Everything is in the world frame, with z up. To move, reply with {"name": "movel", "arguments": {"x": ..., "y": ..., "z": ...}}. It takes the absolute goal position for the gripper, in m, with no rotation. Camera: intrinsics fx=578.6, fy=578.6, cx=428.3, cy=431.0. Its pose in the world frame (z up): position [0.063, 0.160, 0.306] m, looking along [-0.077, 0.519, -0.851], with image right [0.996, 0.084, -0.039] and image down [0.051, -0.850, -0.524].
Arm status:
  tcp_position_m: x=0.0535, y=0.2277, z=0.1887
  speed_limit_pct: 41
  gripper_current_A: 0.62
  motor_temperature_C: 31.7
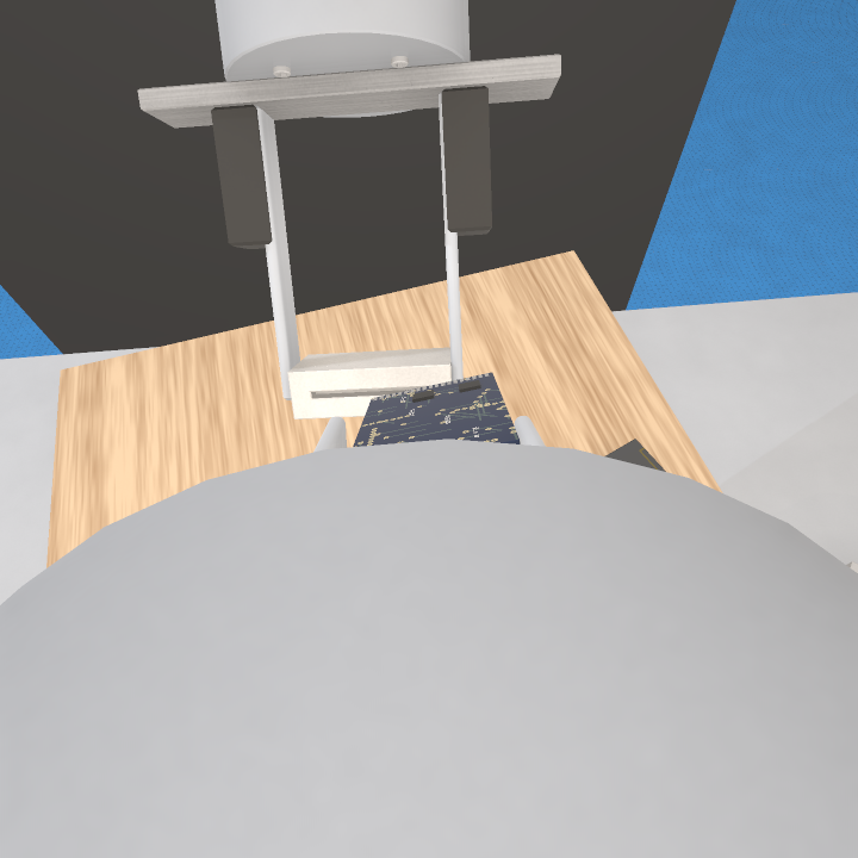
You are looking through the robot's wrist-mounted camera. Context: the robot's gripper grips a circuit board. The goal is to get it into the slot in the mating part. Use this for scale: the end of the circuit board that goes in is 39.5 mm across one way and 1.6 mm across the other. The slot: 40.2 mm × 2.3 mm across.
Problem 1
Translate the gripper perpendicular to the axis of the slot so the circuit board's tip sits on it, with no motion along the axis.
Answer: {"name": "movel", "arguments": {"x": 0.0327, "y": 0.2243, "z": 0.1859}}
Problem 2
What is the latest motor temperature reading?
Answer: 31.7 C
